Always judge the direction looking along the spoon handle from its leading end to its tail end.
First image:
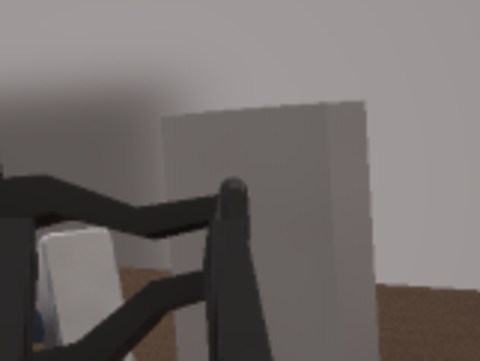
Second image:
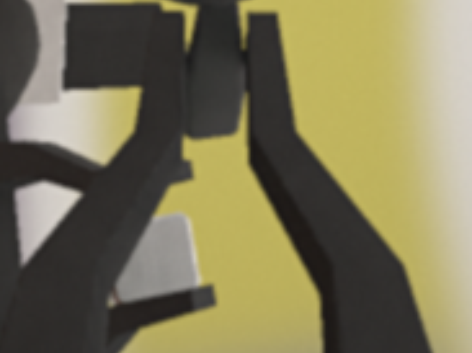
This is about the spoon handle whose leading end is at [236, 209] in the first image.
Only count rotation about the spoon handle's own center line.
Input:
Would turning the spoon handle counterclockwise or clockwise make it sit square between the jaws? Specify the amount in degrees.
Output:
Counterclockwise, 8°
